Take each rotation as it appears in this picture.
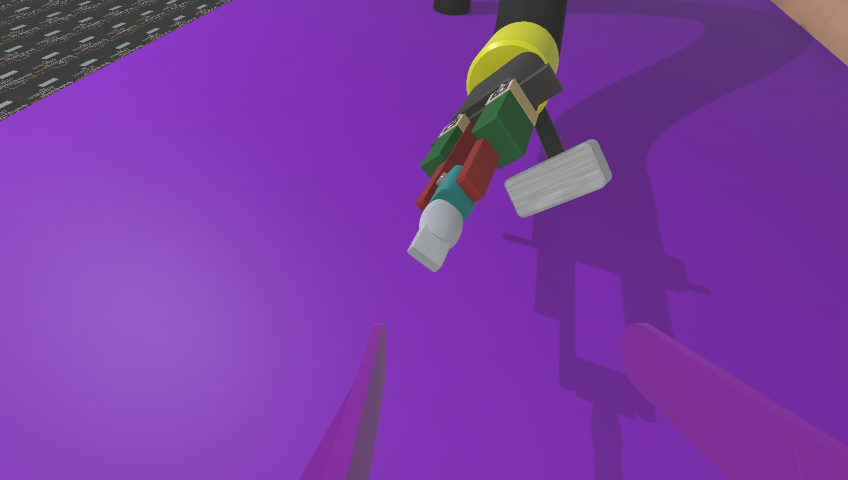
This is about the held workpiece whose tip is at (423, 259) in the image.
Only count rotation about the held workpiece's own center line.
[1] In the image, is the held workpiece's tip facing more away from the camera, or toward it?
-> Toward
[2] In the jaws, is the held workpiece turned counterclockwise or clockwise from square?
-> Counterclockwise
